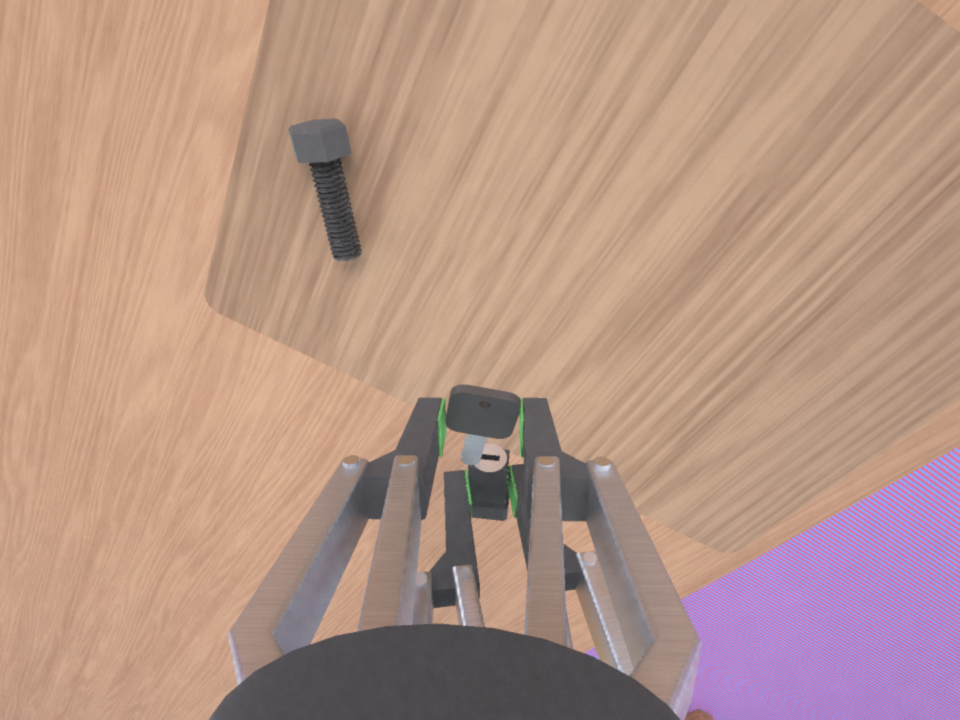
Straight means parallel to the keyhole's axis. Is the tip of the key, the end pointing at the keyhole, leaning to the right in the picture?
No
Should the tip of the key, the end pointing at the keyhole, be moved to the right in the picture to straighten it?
Yes
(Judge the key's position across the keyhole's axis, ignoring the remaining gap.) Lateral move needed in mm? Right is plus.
8.0 mm
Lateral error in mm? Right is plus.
-8.0 mm
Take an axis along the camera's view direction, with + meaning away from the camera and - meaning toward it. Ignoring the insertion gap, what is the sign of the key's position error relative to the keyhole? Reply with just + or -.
-
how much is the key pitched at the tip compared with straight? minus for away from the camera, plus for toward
-8°
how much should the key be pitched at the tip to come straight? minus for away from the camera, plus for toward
+8°
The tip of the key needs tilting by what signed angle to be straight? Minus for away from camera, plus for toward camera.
+8°
